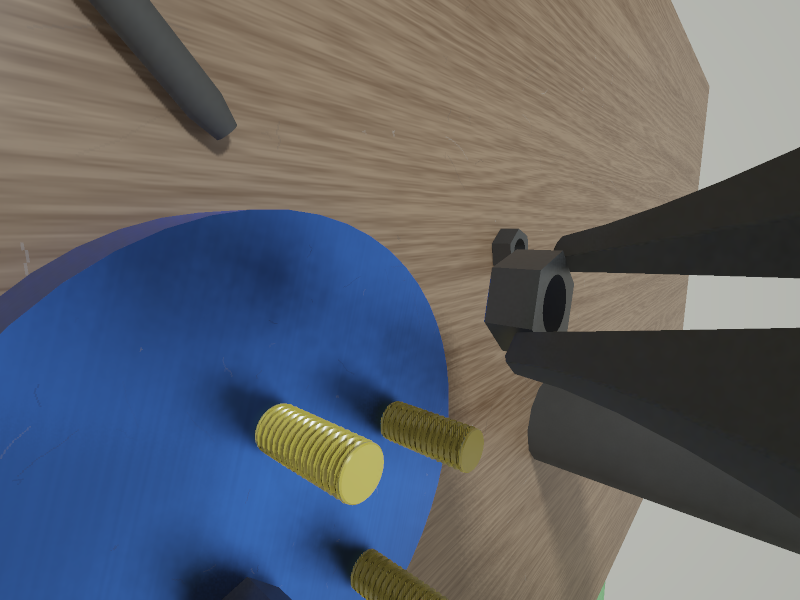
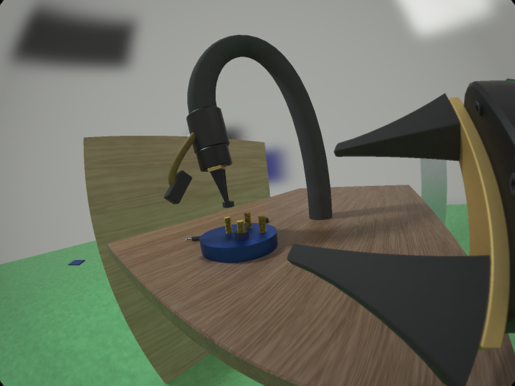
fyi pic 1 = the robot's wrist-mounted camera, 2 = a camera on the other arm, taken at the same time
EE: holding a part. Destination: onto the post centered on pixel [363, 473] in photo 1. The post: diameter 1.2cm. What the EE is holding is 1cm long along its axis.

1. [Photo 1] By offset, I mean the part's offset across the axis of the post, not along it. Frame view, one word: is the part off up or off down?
up
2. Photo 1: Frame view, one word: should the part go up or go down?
down
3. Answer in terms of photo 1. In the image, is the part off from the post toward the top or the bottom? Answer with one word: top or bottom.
top
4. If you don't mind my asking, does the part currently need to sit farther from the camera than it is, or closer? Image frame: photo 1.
closer
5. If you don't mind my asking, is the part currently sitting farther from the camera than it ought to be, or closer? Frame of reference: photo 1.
farther
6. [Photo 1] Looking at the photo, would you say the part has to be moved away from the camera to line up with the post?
No
